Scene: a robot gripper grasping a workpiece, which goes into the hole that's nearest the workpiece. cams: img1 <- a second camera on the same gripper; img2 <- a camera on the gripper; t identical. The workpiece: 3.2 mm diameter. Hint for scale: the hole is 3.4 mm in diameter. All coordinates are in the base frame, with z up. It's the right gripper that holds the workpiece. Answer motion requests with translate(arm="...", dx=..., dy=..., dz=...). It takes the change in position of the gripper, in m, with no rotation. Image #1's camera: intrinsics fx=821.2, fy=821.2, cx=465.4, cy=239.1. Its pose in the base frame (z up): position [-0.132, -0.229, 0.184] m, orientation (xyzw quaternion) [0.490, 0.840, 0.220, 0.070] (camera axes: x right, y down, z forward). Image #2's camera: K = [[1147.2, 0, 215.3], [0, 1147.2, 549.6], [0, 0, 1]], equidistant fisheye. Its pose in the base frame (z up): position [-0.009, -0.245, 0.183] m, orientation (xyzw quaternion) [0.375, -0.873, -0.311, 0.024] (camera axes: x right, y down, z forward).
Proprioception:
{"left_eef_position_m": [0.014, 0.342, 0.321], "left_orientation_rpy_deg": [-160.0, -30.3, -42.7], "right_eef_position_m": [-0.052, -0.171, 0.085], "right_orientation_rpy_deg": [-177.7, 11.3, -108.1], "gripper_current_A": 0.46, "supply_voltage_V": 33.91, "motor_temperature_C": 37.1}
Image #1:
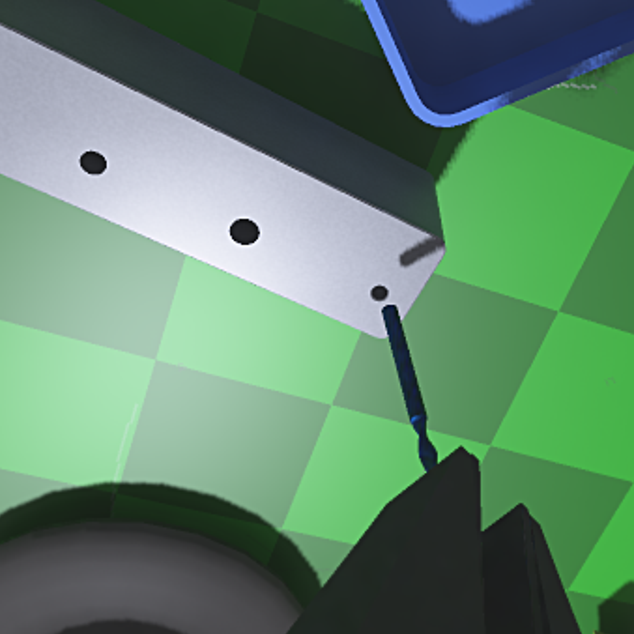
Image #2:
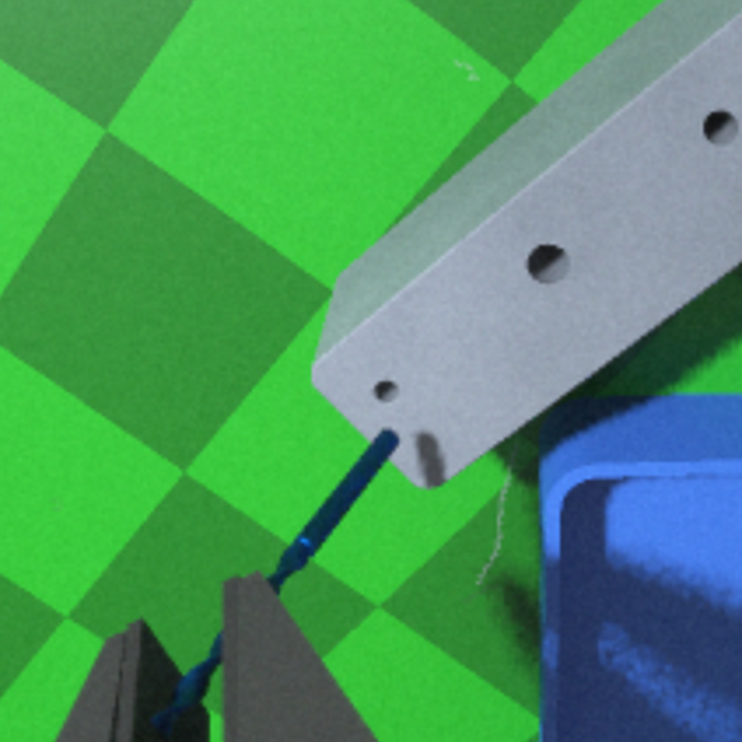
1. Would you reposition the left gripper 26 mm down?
translate(arm="left", dx=0.000, dy=0.000, dz=-0.026)

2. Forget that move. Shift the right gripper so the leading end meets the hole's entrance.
translate(arm="right", dx=0.002, dy=-0.001, dz=-0.009)
